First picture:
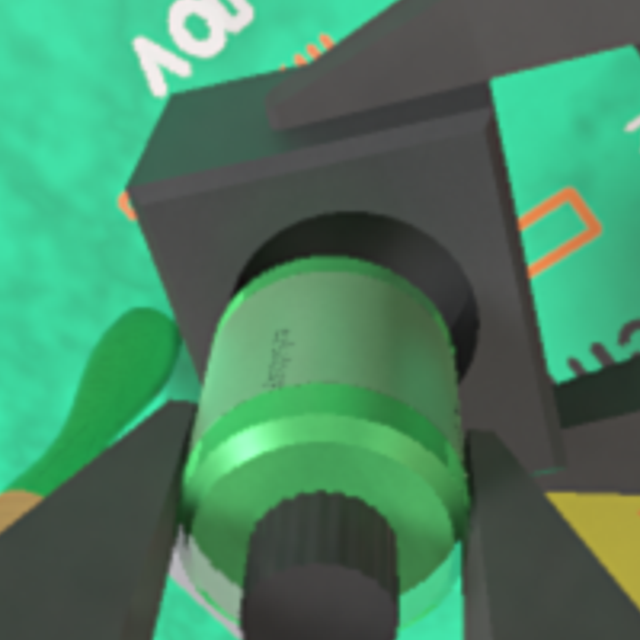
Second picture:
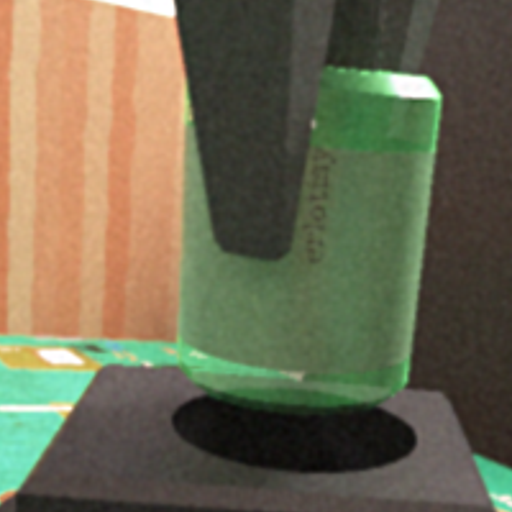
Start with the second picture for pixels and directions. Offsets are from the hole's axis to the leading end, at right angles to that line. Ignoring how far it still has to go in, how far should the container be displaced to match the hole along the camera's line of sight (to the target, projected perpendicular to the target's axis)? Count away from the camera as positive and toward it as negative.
-3 mm
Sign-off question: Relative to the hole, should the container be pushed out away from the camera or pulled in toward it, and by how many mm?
In toward the camera, 3 mm
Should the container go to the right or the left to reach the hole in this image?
The right
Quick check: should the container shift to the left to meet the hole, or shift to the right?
It should shift to the right.
